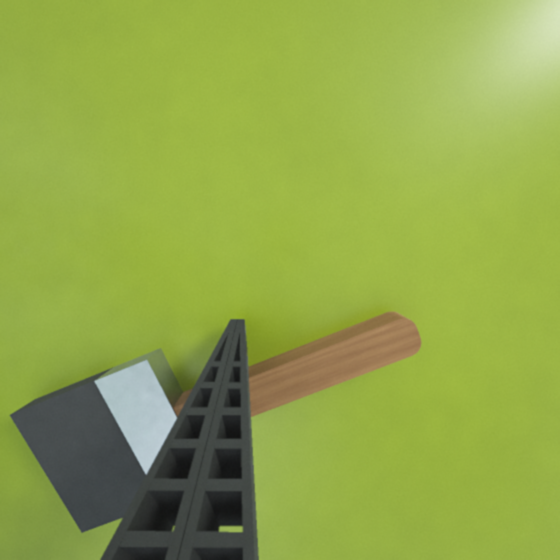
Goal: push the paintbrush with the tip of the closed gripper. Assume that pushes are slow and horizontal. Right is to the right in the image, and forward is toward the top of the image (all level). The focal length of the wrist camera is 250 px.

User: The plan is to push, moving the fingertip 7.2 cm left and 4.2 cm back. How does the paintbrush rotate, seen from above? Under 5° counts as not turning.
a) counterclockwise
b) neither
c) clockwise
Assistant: a
